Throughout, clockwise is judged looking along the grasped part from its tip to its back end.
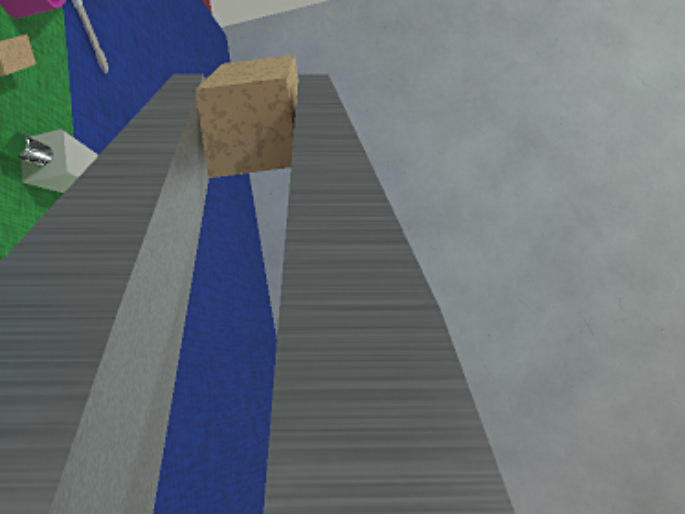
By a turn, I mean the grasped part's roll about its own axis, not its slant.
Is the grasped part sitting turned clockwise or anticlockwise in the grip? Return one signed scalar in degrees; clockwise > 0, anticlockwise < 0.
7
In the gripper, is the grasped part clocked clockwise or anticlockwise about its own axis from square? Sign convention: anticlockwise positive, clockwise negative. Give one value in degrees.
-7
